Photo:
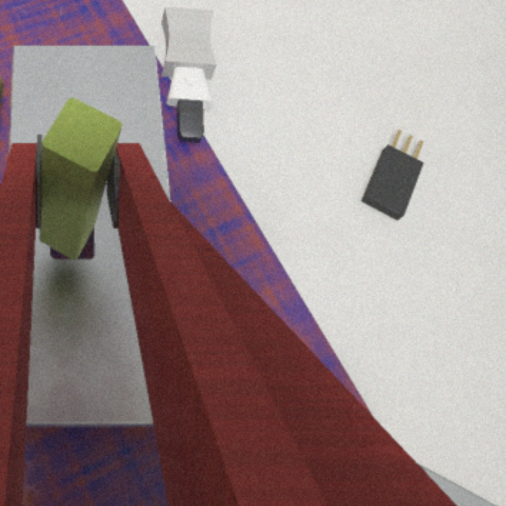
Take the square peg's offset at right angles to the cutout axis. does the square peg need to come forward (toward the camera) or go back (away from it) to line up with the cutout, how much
back, 4.6 mm
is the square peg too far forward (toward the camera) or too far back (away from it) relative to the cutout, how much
too far forward, 4.6 mm
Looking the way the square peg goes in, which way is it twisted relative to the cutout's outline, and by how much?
Clockwise, 29°
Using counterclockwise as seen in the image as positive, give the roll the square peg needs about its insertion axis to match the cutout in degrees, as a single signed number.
29
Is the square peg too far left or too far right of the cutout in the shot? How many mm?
Left, 1.4 mm
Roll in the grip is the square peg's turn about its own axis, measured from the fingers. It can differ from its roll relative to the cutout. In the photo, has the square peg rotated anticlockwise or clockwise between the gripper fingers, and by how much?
It has rotated 29° clockwise between the fingers.
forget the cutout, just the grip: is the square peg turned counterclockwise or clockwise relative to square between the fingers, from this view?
clockwise
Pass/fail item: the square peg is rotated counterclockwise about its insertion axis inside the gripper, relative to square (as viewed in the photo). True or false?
False
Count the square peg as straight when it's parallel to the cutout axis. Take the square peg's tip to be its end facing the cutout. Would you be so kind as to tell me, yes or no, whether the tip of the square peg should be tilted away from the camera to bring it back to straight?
No
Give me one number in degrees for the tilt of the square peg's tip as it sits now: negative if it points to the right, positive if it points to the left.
+2°
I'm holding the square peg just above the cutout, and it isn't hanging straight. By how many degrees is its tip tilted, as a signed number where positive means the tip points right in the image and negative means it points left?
-2°
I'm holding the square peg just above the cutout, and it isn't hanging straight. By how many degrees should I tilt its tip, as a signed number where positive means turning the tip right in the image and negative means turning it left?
2°
